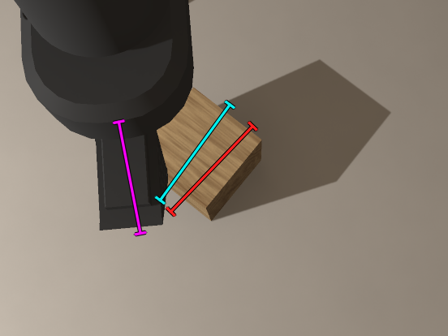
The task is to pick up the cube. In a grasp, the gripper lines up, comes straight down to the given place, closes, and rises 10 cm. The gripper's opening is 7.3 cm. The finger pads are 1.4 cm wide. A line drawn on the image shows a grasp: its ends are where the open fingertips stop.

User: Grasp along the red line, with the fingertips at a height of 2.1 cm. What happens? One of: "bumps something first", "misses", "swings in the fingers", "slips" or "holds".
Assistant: holds
